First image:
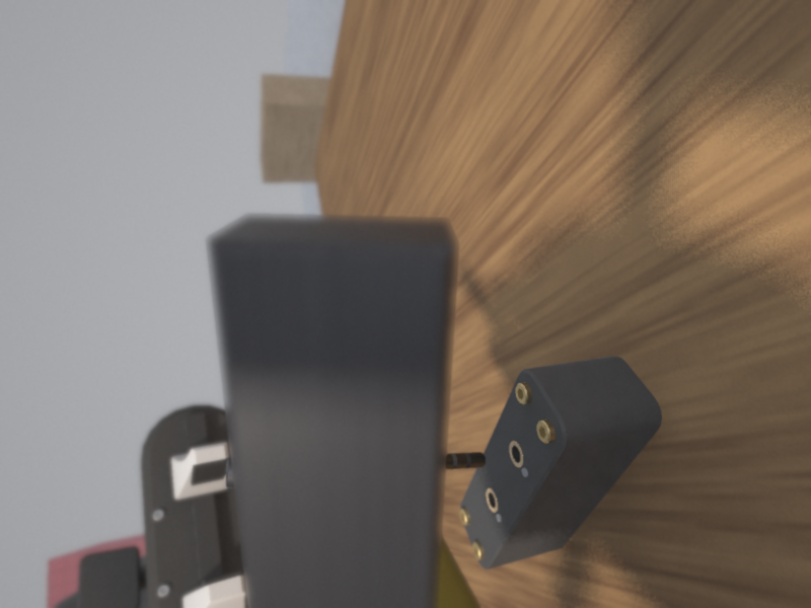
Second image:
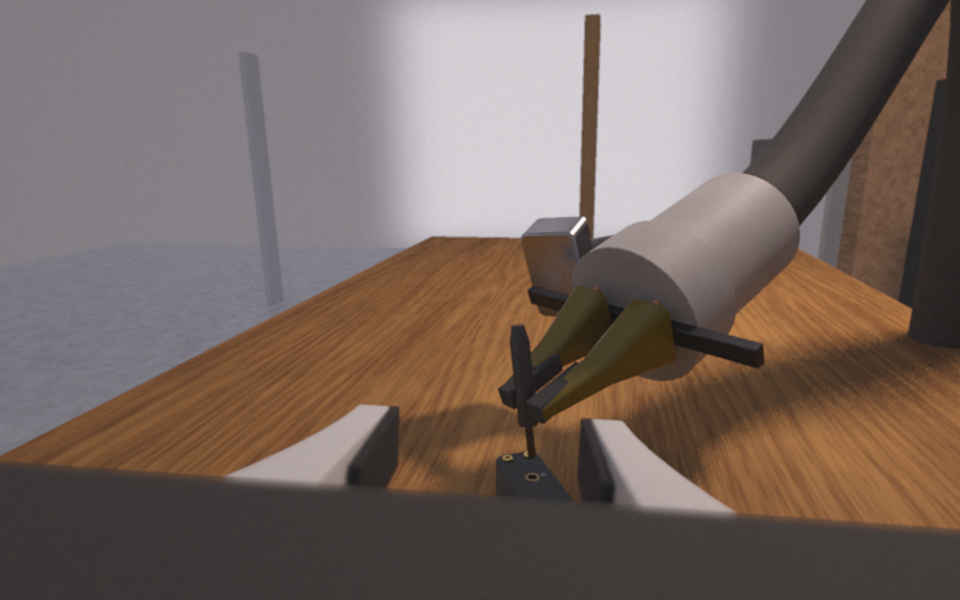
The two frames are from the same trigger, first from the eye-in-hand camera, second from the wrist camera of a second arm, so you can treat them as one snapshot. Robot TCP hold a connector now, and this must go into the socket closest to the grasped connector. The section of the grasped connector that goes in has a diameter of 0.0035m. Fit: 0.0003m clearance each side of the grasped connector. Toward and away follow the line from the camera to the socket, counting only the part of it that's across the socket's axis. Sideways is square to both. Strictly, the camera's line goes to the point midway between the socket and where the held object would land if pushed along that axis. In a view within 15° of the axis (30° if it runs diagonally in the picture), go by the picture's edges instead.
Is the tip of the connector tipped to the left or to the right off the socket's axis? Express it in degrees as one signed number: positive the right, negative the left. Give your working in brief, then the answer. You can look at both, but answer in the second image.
Tip at (532, 456)
50 mm back along its center line: (519, 339)
If it were straight, that would be at (532, 343)
The difference has a component of 13.9 px to the left
At about 2.49 px/mm, that's 13.9 / 2.49 = 5.6 mm
Its tail end leans asin(5.6 / 50) = 6° that way, so its tip points to the right
Answer: +6

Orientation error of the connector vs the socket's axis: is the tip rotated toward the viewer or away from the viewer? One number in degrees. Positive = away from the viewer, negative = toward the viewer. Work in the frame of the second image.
-9

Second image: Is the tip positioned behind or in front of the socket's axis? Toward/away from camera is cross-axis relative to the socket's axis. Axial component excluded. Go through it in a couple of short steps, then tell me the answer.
The second image: tip at (532, 456), socket at (532, 477)
The first image: tip at (482, 459), socket at (516, 454)
Let g be the gap along the axis, d the offset away from the second image's camera, and s the offset to the right in the second image
s ≈ -0.2 mm
In the second image it looks 8.1 mm out along the axis: 0.85 g + 0.52 d = 8.1
In the first image it looks 7.7 mm out along the axis: 0.88 g - 0.47 d - 0.05 s = 7.7
Solving: g = 9.1 mm, d = 0.7 mm
Answer: behind
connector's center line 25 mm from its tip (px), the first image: (381, 464)
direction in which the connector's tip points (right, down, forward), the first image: [0.92, 0.08, 0.39]
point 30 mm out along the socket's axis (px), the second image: (532, 411)
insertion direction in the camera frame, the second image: [0.02, 0.97, 0.25]
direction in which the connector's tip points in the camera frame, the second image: [0.11, 0.99, 0.10]
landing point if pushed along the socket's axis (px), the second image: (531, 476)
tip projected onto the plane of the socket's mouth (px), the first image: (517, 452)

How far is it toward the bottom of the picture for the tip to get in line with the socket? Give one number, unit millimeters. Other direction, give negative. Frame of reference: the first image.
+0.3

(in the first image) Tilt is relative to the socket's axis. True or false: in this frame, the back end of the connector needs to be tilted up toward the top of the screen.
False
